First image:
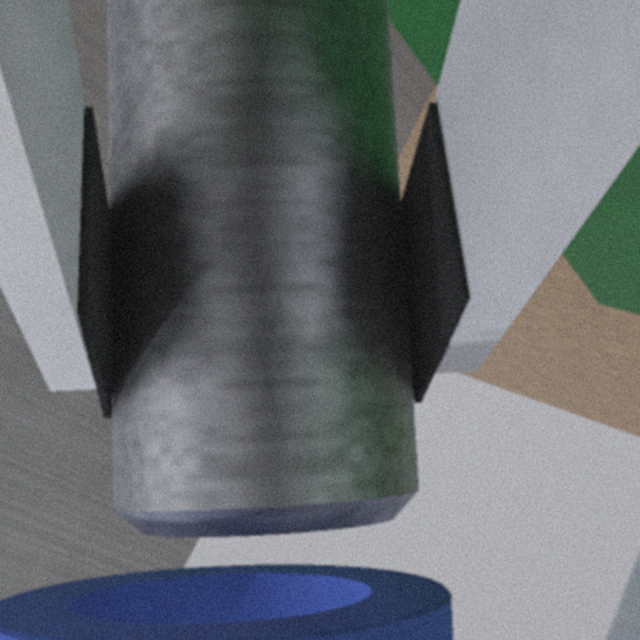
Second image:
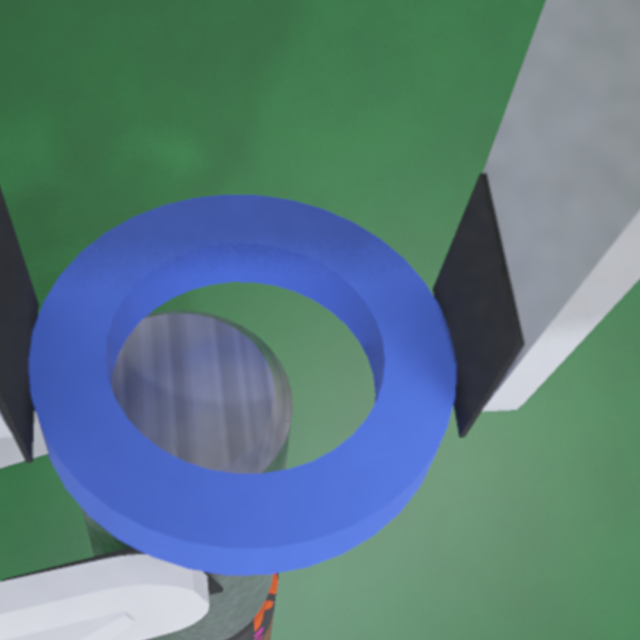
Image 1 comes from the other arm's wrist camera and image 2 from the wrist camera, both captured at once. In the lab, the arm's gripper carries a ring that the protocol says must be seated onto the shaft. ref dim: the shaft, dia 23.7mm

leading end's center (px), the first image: [221, 595]
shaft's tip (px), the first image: [268, 523]
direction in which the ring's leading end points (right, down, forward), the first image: [-0.03, -0.98, 0.17]
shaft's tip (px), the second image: [176, 390]
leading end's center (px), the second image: [244, 384]
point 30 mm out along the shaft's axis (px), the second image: [161, 172]
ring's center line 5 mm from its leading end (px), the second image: [246, 354]
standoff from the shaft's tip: 5.9 mm
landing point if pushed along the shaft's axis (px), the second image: [243, 417]
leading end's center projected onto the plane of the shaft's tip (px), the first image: [219, 520]

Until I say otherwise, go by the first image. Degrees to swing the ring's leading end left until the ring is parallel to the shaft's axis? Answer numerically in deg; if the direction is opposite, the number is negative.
1.0

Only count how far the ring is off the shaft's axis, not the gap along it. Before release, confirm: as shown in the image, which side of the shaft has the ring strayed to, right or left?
Left

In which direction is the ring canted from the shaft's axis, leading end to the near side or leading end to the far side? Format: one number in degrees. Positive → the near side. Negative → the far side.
0.7

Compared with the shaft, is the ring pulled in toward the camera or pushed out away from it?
Pushed out

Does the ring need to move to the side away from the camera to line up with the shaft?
No

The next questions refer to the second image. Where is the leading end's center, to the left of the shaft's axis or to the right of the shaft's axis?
right

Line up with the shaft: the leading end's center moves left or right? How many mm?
left, 6.6 mm

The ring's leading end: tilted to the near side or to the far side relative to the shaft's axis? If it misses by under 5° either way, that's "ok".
ok
